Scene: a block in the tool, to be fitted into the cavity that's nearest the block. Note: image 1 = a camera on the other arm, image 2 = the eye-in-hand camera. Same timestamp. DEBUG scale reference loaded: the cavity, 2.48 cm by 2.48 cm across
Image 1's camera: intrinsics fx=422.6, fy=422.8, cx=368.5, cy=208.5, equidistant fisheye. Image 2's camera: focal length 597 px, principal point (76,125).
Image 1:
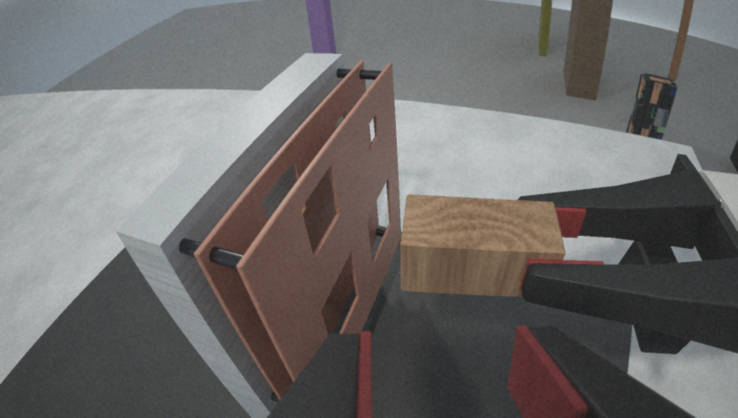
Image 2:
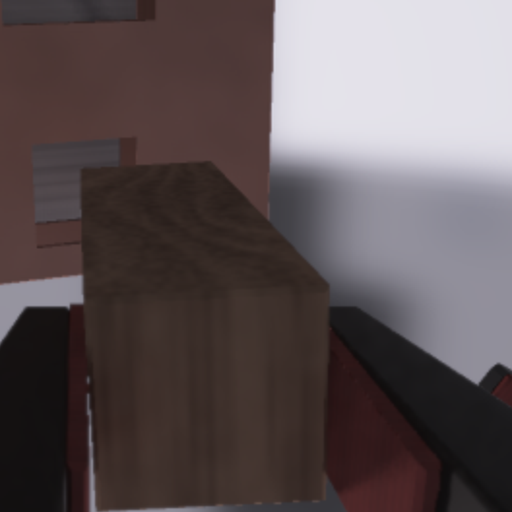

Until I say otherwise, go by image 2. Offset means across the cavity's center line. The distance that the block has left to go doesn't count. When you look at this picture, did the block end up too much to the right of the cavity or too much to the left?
right
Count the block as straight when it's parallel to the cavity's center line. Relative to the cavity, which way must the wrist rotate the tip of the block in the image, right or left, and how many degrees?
Left, 11 degrees
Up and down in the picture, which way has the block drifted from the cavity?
Up
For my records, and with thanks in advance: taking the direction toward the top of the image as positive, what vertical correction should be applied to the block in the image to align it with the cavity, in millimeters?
-3 mm
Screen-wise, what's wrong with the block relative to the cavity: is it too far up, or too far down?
It's too far up on the screen.
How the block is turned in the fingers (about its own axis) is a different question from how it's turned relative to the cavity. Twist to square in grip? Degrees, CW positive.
+3°
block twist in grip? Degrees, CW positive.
-3°
